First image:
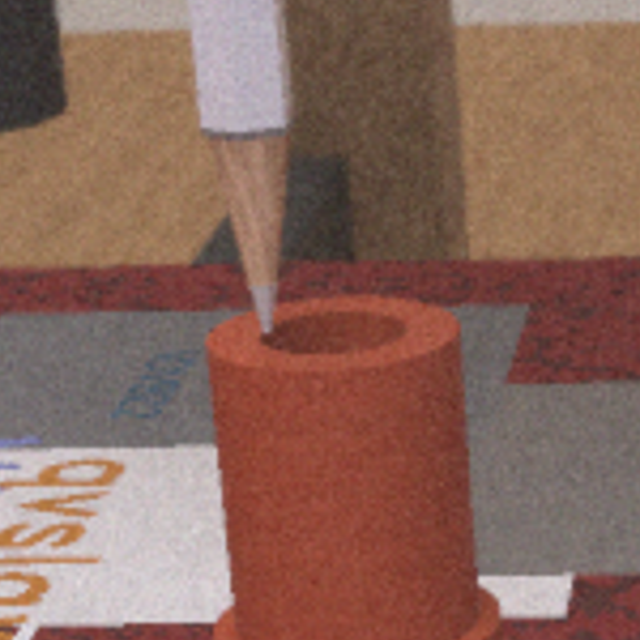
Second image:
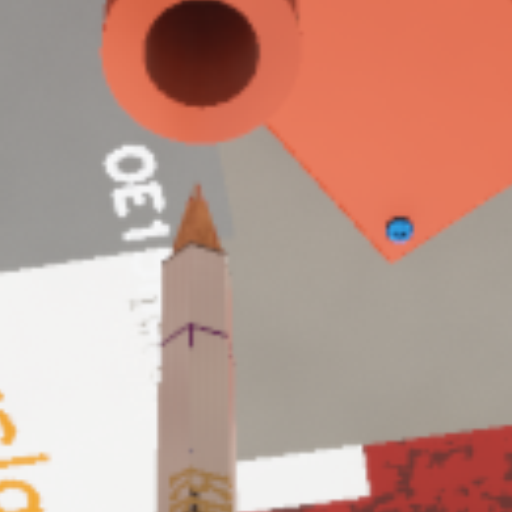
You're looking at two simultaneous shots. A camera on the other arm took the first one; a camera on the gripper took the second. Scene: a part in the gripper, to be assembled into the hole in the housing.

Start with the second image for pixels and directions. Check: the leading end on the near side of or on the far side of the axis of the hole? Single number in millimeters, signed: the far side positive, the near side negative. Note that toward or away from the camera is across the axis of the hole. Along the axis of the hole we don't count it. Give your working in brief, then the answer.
The second image: leading end at (196, 186), hole at (201, 54)
The first image: leading end at (267, 331), hole at (333, 332)
Let g be the gap along the axis, d the offset away from the second image's camera, and s the offset to the right in the second image
s ≈ -0.5 mm
In the second image it looks 14.4 mm out along the axis: 0.44 g + 0.9 d = 14.4
In the first image it looks 0.5 mm out along the axis: 0.96 g - 0.27 d - 0.1 s = 0.5
Solving: g = 4.4 mm, d = 13.9 mm
So: 13.9
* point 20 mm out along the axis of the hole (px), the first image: (313, 105)
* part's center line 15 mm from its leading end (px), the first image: (250, 152)
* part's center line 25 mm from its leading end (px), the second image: (196, 317)
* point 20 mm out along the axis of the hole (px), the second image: (201, 147)
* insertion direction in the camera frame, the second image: [0.00, -0.69, 0.72]
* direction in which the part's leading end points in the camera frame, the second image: [0.00, -0.69, 0.72]
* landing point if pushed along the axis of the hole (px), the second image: (196, 166)
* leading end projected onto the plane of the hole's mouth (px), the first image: (272, 381)
